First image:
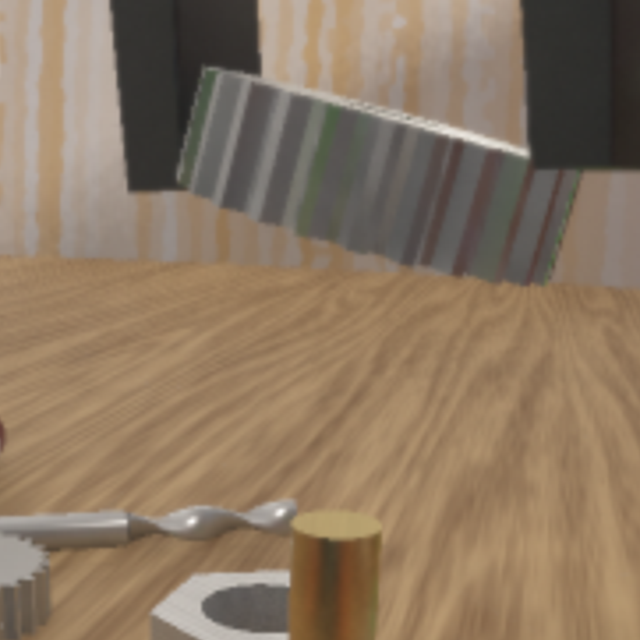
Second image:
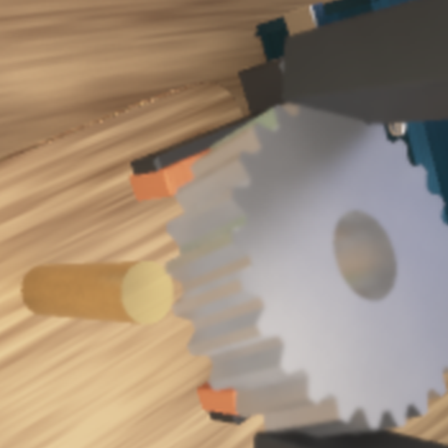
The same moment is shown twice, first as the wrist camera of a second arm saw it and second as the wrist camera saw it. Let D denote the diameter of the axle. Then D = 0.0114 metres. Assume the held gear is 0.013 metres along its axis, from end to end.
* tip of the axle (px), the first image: [336, 524]
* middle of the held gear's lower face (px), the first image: [364, 224]
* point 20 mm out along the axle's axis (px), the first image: [343, 365]
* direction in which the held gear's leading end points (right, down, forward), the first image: [-0.25, 0.92, 0.29]
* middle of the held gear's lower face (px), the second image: [297, 280]
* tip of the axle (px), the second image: [147, 292]
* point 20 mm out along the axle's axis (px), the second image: [220, 293]
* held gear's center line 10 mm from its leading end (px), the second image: [347, 262]
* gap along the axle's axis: 37 mm
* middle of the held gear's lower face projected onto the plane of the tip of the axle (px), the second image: [147, 281]
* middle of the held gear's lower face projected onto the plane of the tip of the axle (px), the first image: [351, 526]
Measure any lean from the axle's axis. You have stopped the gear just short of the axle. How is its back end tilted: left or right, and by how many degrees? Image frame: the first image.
Right, 13°
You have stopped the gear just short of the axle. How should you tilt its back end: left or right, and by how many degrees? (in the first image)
Left, 13°
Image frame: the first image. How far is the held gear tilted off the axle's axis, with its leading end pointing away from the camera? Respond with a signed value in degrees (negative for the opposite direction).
+5
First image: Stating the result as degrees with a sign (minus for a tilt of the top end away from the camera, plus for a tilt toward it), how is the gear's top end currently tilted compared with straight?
+5°
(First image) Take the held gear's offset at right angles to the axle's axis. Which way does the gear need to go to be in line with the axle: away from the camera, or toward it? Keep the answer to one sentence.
It needs to go away from the camera.
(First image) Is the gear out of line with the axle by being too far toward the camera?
Yes
